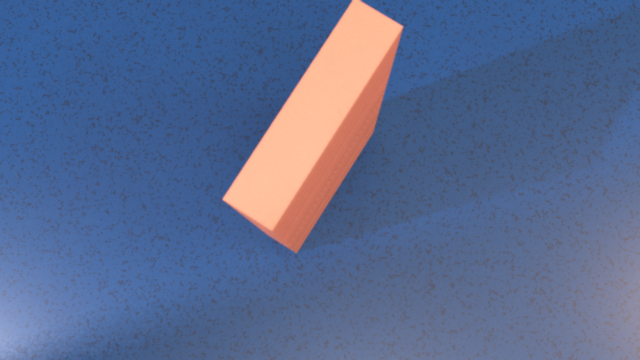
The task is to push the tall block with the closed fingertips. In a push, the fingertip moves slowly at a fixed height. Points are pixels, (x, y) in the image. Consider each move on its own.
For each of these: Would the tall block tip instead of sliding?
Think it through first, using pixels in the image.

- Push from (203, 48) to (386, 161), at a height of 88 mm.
Center of mass: (318, 156)
The push is 88 mm up, and the edge of the base is 7 mm past the center of mass.
Tipping takes table friction over about 0.1, and most tables have more.
Answer: Yes.

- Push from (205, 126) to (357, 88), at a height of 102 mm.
Center of mass: (318, 156)
The push is 102 mm up, and the edge of the base is 8 mm past the center of mass.
Tipping takes table friction over about 0.1, and most tables have more.
Answer: Yes.
